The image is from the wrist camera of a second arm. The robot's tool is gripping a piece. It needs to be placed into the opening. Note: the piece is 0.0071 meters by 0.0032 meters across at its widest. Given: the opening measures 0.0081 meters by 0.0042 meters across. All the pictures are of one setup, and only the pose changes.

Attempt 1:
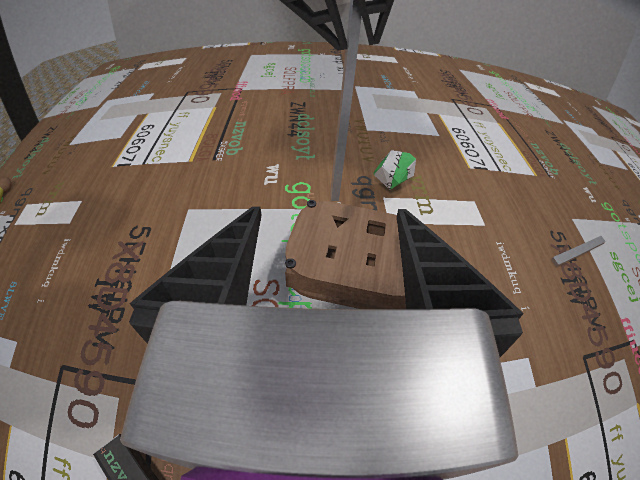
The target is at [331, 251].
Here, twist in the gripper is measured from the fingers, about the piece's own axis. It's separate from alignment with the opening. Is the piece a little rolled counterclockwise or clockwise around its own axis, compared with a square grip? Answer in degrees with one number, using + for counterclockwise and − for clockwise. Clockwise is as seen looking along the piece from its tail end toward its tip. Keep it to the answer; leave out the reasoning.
11
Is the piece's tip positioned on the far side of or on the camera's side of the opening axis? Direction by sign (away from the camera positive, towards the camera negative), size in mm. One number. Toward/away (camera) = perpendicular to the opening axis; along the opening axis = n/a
-0.4
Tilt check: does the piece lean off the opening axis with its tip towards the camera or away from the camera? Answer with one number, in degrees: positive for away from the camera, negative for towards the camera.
-9
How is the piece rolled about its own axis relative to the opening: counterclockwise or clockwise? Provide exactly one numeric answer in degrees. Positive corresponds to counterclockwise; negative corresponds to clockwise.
14
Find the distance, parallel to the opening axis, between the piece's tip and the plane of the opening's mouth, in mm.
39.3 mm

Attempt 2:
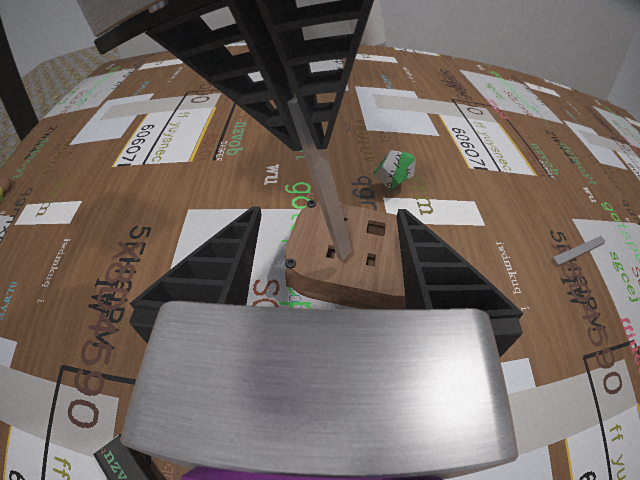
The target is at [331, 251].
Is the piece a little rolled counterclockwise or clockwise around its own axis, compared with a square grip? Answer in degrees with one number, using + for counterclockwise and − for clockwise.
-28
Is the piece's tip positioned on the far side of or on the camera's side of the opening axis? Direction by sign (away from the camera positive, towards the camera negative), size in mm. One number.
-9.1
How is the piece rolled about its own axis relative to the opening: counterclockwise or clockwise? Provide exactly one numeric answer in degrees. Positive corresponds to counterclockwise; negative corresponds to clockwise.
-28
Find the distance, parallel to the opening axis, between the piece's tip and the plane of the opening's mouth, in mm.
11.2 mm

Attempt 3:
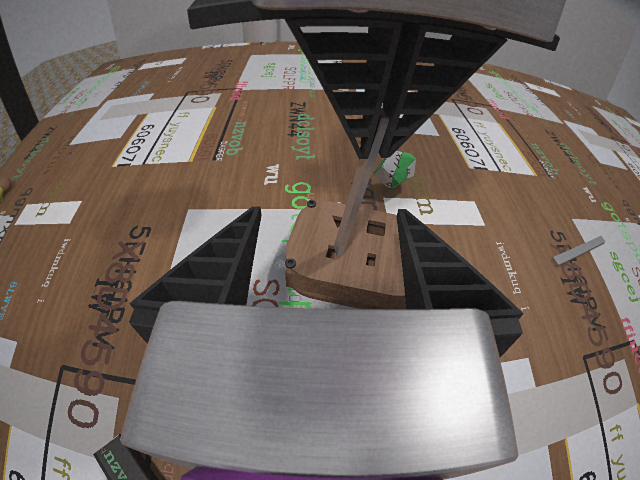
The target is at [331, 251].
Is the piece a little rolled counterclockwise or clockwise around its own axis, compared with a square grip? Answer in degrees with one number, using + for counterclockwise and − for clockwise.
0
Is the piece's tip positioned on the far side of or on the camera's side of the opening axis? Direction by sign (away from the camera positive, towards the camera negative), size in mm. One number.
0.9
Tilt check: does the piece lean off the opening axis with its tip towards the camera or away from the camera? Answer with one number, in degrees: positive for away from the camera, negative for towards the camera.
0
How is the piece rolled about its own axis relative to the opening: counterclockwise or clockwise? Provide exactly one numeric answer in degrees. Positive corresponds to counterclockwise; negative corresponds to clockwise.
22
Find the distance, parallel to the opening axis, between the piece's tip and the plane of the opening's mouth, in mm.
0.5 mm

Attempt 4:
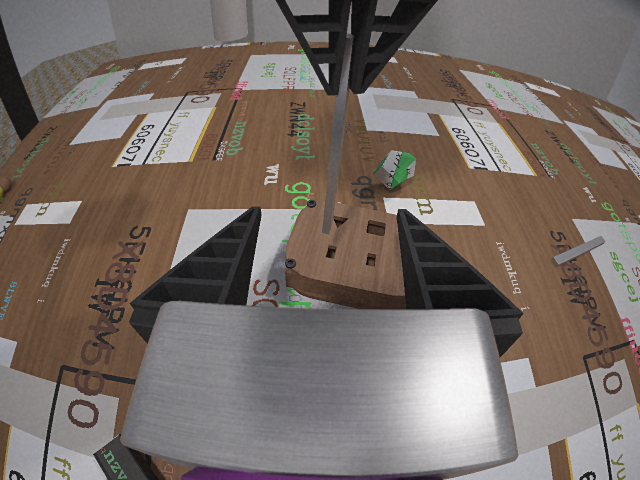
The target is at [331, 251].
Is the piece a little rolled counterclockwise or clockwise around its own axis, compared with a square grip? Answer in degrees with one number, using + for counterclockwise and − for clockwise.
-26
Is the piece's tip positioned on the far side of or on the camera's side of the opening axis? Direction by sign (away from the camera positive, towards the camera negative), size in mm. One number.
-8.4
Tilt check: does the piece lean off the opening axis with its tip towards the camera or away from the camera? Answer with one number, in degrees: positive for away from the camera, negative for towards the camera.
-3
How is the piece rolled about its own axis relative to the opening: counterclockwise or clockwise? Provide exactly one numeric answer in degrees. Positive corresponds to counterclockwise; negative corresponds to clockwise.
0
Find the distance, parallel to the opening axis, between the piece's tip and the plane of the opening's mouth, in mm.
27.5 mm

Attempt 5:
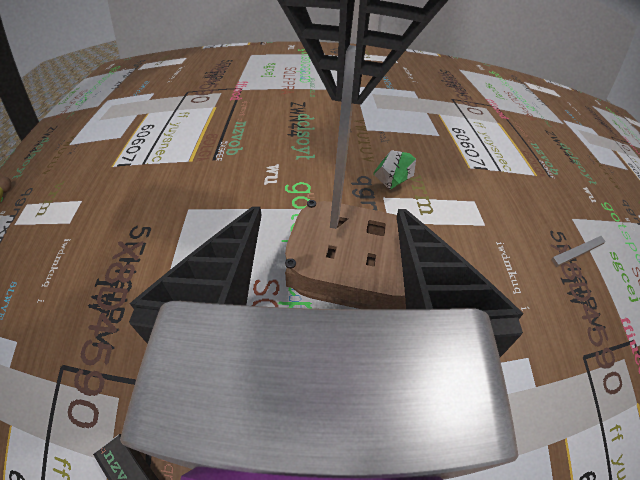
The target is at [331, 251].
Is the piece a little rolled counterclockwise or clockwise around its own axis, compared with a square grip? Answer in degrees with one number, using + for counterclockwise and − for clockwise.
0
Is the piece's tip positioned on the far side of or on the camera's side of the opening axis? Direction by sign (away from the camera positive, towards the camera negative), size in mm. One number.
0.0
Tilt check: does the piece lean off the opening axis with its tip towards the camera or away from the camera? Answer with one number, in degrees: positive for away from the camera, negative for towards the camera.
0
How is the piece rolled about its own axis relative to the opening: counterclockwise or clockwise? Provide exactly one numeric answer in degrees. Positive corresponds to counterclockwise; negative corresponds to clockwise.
0
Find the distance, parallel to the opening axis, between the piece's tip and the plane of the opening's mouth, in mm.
22.1 mm

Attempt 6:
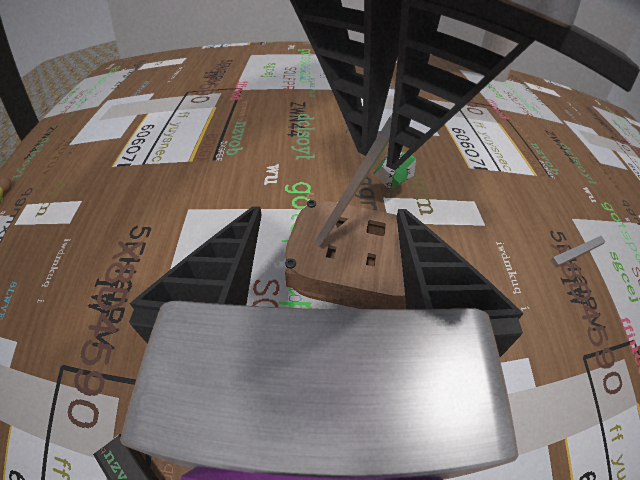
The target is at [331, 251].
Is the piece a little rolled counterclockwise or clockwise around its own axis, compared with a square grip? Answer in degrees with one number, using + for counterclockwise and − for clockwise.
6
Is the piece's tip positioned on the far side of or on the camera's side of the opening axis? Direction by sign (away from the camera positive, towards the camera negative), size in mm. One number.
-1.0
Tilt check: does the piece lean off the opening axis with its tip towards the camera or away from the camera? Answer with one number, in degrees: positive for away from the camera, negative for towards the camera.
9
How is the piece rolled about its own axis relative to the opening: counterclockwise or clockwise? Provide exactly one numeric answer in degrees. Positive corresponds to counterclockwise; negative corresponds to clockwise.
-20
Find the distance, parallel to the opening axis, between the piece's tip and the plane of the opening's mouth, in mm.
10.6 mm

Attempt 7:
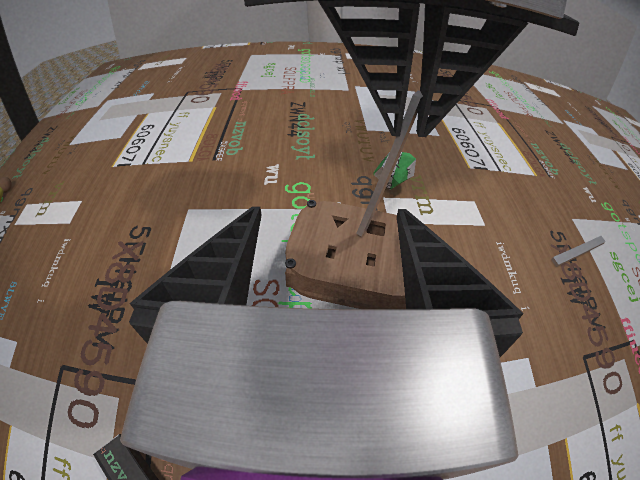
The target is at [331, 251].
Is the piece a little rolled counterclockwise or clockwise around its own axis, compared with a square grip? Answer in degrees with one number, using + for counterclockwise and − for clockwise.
-31
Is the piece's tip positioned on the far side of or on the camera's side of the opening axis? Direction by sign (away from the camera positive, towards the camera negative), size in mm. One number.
13.4
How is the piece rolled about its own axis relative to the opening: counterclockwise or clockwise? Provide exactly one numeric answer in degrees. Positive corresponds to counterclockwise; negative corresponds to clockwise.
-20
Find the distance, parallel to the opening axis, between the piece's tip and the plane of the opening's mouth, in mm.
4.4 mm
